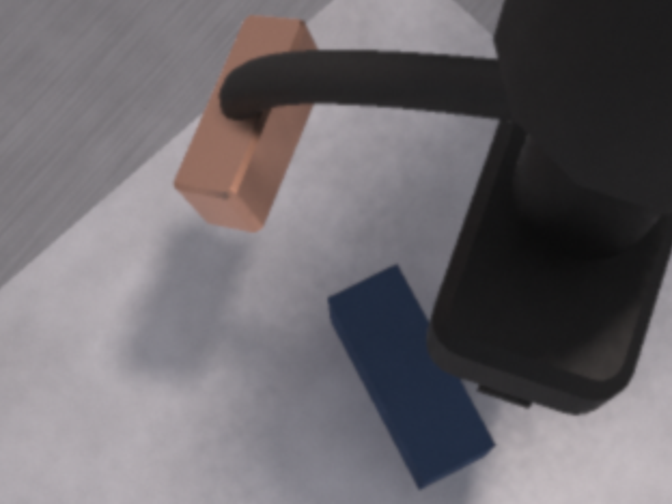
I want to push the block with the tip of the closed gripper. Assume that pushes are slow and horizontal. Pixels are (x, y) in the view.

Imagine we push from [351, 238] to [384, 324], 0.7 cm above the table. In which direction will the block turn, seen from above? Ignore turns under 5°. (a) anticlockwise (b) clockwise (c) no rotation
c
